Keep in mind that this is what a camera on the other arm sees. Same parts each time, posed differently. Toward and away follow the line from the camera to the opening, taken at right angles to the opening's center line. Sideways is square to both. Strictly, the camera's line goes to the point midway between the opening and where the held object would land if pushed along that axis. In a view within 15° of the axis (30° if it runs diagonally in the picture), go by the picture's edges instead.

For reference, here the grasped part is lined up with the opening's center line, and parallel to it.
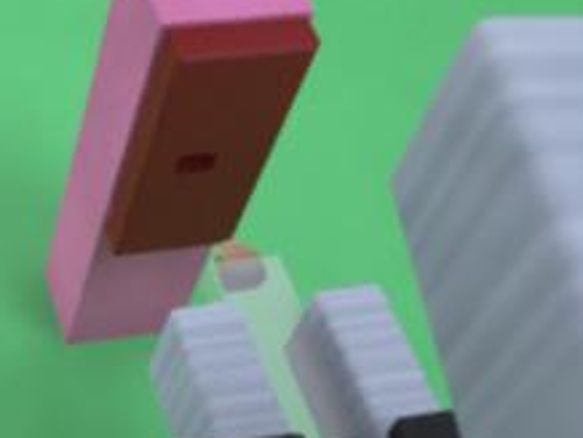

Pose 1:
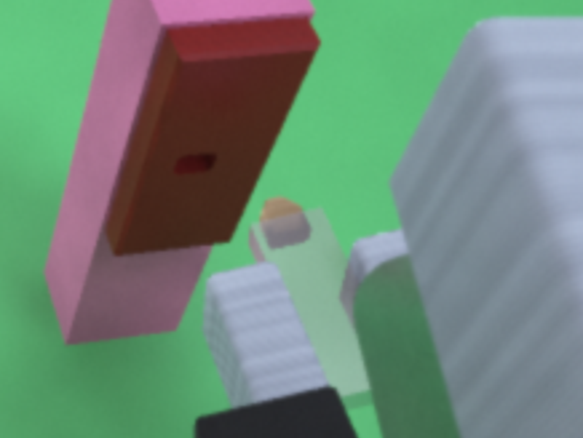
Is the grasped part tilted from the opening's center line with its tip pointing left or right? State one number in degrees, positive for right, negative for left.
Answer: 0

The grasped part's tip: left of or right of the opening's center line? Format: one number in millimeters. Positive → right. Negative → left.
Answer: 10
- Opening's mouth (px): [195, 163]

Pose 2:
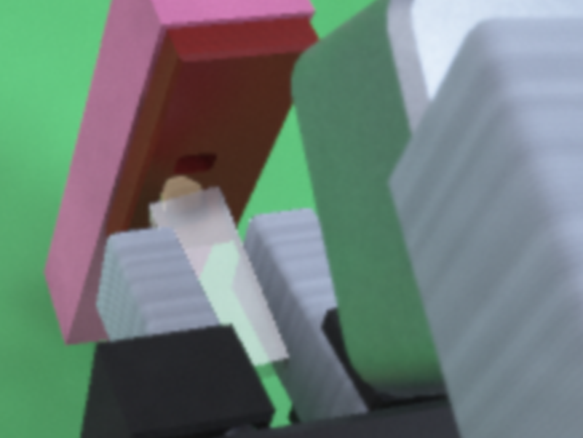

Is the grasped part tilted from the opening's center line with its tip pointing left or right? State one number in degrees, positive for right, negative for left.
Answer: 1

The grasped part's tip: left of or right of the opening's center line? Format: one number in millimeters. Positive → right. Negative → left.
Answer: -5
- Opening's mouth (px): [195, 163]

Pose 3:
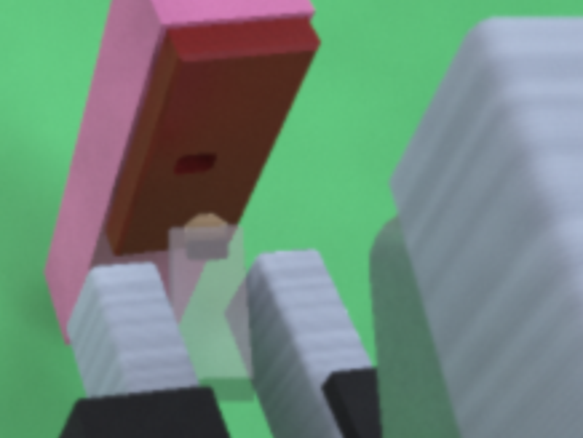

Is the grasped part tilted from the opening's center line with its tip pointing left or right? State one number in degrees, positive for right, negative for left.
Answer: 13

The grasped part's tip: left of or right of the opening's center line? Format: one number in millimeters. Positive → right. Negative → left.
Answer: -2

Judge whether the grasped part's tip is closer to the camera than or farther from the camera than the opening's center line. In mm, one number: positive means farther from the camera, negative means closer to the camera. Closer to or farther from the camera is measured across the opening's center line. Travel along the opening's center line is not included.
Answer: 4
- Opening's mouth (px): [195, 163]

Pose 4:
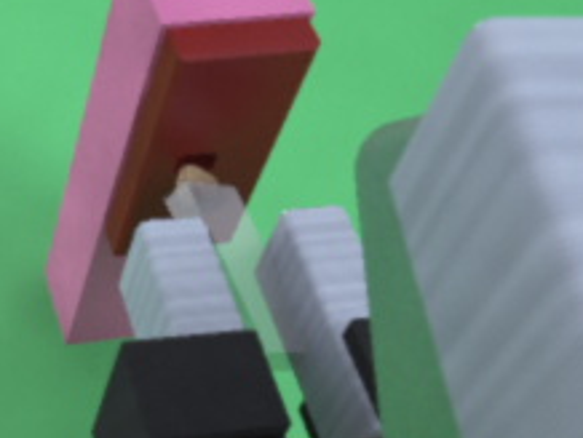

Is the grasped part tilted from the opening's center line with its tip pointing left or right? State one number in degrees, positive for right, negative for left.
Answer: -3

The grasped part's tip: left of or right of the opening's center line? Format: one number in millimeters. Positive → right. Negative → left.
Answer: -2

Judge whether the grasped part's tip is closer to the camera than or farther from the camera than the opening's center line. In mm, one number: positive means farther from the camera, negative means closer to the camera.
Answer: -1
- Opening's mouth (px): [195, 163]

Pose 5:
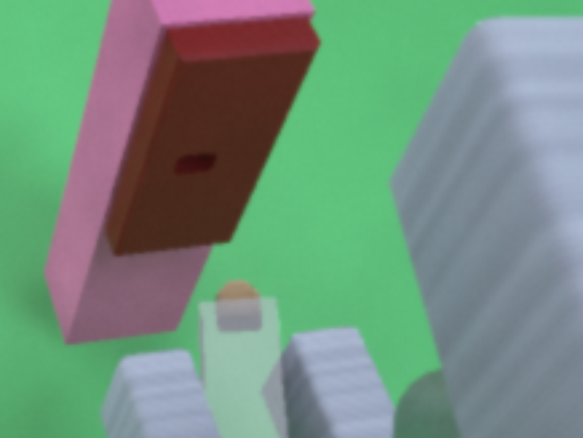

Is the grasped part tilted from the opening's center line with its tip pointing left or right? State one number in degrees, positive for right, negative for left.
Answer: 15

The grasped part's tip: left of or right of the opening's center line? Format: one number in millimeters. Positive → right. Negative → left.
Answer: -1

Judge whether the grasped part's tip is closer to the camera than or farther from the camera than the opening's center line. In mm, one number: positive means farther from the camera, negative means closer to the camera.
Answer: 3
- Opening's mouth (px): [195, 163]

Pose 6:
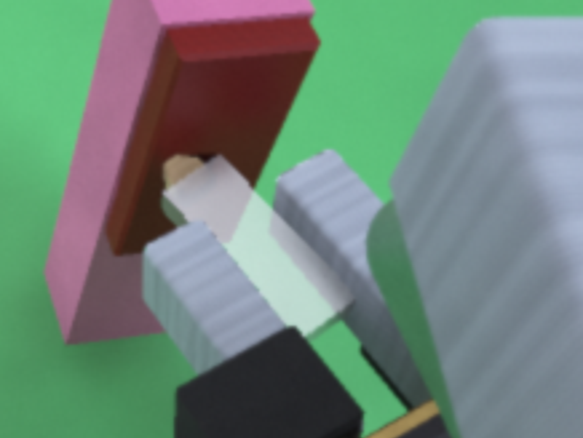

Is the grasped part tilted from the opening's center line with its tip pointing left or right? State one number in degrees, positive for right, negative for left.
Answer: -20

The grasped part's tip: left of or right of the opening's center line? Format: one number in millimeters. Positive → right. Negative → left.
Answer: -4

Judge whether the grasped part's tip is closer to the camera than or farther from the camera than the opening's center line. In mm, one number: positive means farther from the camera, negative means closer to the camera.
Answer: -5
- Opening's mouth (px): [195, 163]

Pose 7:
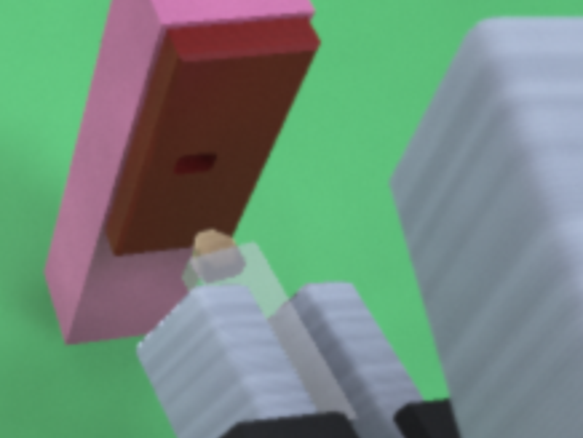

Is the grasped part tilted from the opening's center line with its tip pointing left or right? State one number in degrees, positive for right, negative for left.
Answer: -6

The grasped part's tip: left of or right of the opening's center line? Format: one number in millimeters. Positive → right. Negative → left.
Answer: -3

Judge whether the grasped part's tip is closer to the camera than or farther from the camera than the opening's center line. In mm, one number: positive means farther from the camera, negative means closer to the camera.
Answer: -2
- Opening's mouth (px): [195, 163]
